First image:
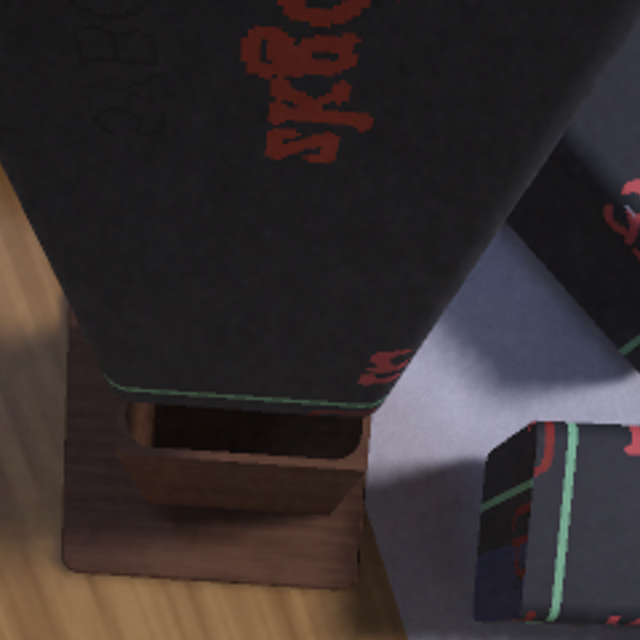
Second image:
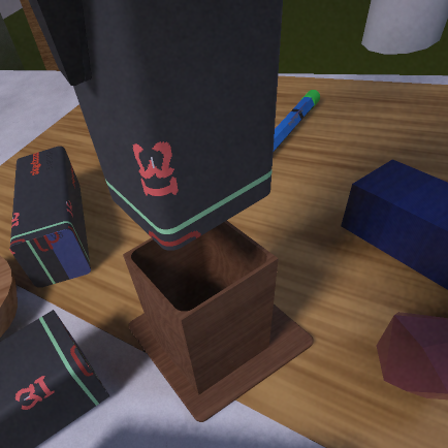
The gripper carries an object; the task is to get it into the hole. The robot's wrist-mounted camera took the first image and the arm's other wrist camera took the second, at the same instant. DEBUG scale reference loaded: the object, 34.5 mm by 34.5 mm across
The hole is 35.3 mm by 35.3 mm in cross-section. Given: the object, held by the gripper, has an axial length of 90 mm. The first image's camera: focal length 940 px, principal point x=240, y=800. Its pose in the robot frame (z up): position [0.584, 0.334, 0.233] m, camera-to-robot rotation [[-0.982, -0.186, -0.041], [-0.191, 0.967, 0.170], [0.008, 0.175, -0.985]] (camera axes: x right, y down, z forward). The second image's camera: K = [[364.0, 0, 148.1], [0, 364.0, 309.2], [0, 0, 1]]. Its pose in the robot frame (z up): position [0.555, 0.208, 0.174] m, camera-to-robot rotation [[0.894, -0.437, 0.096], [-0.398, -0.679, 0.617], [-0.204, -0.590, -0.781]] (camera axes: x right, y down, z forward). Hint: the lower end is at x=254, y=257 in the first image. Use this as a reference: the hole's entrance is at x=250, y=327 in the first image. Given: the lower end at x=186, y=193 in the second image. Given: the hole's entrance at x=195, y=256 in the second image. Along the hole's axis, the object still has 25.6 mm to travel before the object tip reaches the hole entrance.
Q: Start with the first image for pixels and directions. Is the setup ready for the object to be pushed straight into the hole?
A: Yes. It's lined up and straight, so slide it straight in.
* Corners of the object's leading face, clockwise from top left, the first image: x=115, y=85, x=411, y=108, x=384, y=420, x=104, y=400
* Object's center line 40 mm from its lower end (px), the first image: x=267, y=56
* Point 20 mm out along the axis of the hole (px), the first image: x=253, y=276
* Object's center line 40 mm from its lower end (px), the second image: x=161, y=25
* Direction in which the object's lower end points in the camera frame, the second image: [0.21, 0.59, 0.78]
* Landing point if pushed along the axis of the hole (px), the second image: x=195, y=256
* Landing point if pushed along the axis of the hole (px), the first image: x=250, y=326
